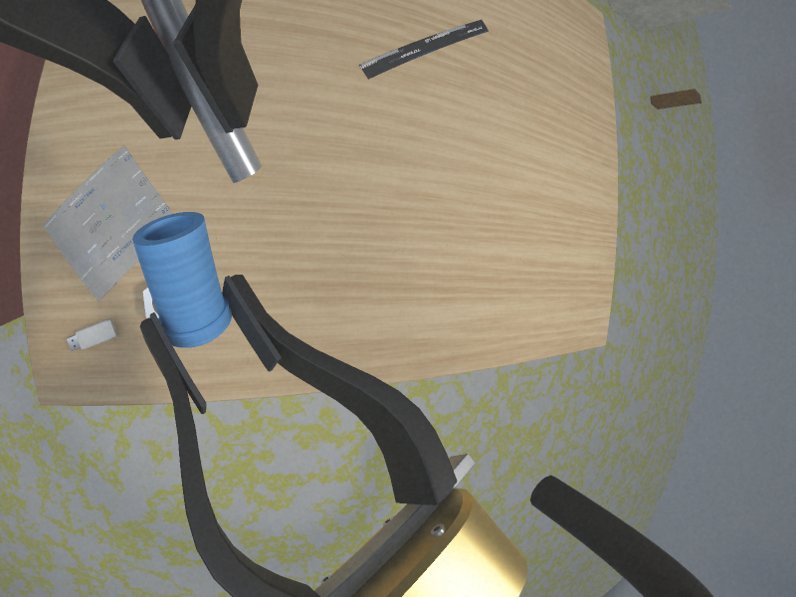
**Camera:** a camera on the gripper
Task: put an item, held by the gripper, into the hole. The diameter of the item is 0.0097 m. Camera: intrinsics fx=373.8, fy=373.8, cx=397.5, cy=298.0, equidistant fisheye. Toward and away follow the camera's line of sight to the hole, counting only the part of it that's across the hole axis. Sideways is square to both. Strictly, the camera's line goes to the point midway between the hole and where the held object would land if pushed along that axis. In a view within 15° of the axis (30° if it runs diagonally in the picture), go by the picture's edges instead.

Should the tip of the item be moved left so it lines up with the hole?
Yes
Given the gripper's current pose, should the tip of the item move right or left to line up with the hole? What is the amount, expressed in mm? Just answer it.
Left, 26 mm
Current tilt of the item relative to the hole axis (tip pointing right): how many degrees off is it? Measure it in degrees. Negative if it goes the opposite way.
+20
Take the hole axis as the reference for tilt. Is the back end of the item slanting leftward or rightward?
It slants leftward.
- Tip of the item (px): (247, 173)
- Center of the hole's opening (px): (168, 227)
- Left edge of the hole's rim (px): (142, 234)
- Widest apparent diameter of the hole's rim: 54 px
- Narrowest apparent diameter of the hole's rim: 19 px
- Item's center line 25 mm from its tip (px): (207, 98)
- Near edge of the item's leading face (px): (249, 176)
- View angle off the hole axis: 71 degrees
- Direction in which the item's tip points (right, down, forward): [0.31, 0.71, 0.63]
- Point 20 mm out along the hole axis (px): (154, 163)
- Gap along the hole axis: 12 mm
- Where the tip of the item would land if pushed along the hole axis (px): (252, 212)
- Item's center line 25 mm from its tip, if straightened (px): (239, 87)
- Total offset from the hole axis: 27 mm
